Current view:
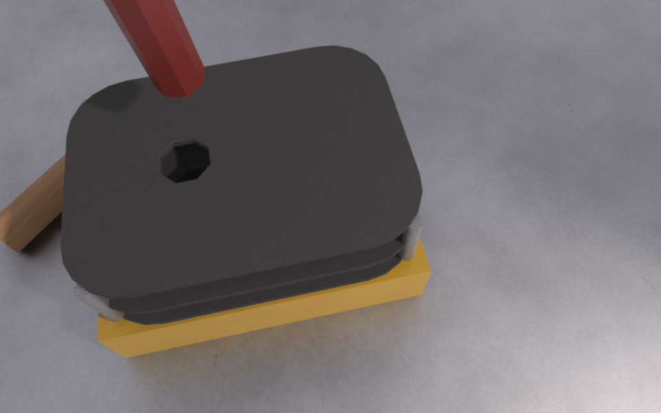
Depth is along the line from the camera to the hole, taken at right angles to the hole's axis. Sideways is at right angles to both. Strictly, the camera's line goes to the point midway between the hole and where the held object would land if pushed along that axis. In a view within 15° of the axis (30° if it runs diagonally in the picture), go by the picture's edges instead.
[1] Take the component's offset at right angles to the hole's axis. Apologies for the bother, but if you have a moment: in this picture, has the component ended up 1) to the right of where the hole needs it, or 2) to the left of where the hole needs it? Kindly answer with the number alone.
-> 1
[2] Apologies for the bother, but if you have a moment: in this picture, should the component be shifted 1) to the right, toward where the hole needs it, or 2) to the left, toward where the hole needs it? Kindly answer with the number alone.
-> 2
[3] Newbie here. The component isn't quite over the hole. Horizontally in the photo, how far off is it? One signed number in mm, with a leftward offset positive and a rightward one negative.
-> -9 mm
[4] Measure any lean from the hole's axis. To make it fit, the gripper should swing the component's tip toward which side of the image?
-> Left
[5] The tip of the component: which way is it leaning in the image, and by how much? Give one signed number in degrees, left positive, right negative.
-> -4.0°
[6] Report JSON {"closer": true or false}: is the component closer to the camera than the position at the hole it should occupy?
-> {"closer": false}
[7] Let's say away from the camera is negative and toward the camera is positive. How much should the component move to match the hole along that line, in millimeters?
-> +7 mm
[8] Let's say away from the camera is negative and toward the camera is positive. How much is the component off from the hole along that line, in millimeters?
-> -7 mm
